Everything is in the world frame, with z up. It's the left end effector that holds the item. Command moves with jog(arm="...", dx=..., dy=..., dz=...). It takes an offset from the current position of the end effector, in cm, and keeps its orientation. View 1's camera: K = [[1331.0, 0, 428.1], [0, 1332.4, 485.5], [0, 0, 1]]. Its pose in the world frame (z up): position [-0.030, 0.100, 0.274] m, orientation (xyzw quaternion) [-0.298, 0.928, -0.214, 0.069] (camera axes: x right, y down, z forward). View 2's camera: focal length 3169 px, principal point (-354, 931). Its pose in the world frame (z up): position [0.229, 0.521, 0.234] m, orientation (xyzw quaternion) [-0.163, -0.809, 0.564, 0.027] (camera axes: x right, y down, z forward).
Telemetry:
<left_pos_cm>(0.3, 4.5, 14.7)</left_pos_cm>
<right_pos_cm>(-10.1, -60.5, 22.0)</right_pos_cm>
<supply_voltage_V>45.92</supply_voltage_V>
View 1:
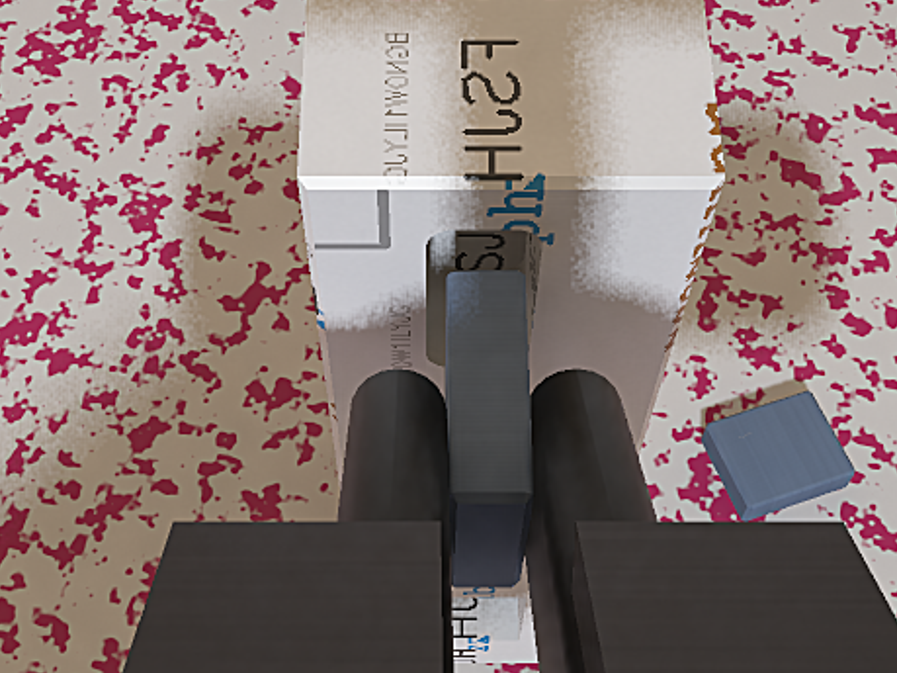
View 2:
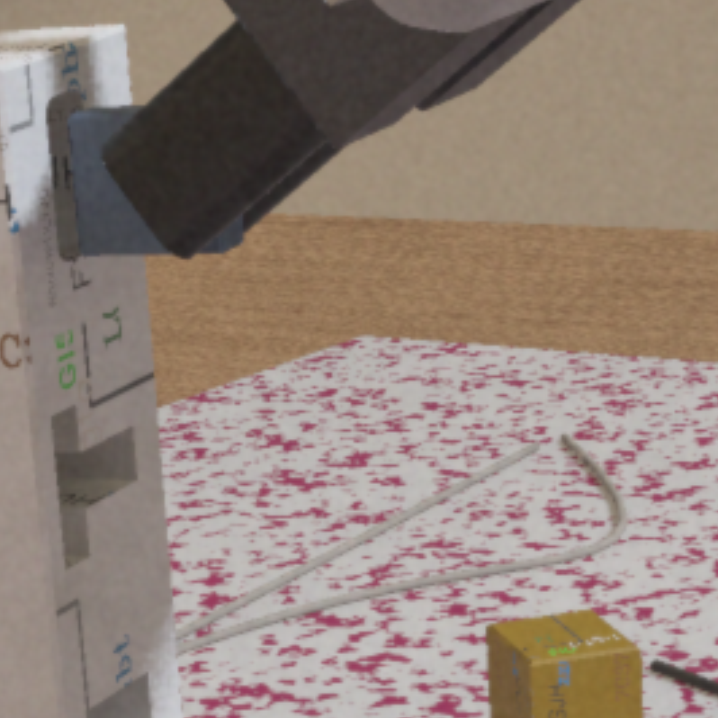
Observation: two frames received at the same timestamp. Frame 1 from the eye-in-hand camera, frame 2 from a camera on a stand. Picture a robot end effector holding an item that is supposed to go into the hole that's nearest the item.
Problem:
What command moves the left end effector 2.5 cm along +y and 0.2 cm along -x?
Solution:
jog(arm="left", dx=-0.2, dy=2.5, dz=0.0)
